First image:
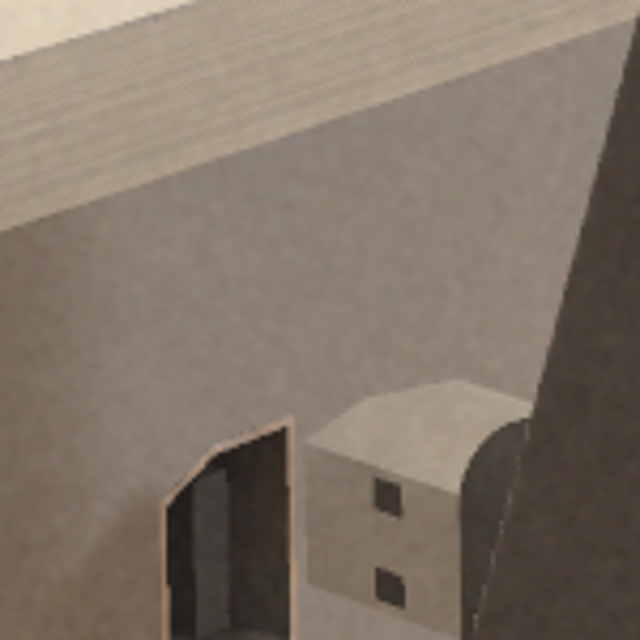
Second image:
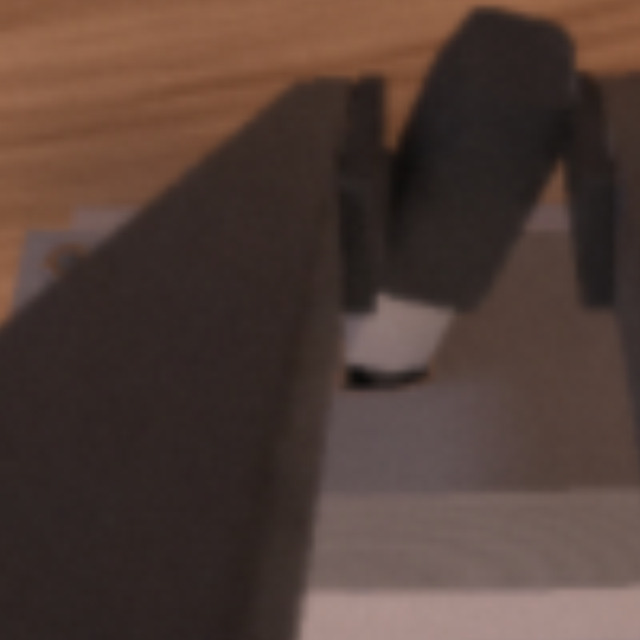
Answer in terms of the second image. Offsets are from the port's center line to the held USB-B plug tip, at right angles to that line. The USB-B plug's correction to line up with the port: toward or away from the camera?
Away

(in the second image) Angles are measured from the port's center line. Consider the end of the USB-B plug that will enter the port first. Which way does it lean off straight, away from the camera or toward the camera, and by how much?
Away from the camera, 3°

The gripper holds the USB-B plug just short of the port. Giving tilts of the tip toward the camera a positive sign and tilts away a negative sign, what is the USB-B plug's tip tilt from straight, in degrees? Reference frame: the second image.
-3°

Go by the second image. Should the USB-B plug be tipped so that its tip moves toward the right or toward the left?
Its tip should move toward the right.

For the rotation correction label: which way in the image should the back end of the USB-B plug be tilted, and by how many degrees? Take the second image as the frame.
Left, 19°

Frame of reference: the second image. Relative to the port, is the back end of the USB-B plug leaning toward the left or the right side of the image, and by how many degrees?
Toward the right side, 19 degrees
